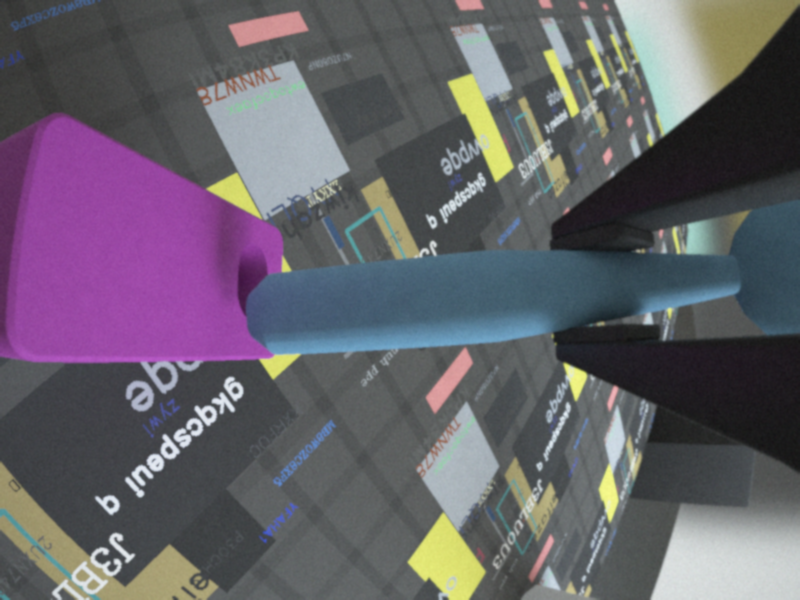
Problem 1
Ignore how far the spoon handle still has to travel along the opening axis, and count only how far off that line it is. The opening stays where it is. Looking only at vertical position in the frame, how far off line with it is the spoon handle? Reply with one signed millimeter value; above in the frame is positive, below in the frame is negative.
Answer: -6 mm
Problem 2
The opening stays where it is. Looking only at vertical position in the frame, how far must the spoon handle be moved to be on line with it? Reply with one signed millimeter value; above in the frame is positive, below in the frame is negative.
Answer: +6 mm
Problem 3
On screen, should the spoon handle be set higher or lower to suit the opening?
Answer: higher
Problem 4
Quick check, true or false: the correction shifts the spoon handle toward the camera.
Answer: False
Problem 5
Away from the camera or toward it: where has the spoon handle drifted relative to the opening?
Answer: Toward it
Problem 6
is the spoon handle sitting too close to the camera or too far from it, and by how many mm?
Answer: too close to the camera, 9 mm
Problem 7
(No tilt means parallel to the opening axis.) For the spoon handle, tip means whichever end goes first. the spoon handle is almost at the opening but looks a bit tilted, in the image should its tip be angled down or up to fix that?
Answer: its tip should be angled up.
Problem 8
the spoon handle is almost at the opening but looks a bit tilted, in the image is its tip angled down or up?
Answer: its tip is angled down.
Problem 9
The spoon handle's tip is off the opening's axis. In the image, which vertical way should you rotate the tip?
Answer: Up
